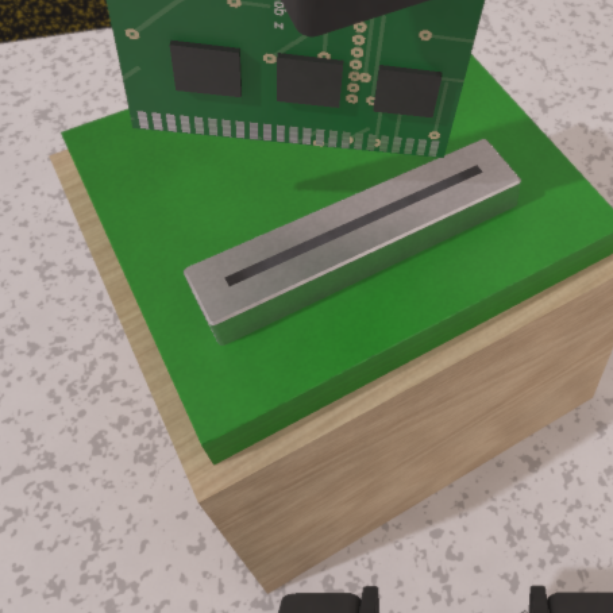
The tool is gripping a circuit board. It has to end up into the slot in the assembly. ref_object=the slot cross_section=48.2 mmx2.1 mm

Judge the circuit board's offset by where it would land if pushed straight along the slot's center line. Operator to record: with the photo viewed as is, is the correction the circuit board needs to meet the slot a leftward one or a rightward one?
Rightward
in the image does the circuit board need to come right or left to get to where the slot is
right
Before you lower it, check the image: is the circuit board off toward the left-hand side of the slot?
Yes
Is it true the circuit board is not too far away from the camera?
No
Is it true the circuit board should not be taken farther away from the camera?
Yes
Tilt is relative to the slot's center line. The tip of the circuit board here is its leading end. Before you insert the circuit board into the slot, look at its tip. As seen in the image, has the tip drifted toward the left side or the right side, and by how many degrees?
The left side, 9 degrees
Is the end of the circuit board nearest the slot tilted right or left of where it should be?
left
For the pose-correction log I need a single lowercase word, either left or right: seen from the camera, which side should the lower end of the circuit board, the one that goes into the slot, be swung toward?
right
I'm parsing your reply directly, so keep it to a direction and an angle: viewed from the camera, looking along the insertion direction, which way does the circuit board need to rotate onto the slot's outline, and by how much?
counterclockwise 29°
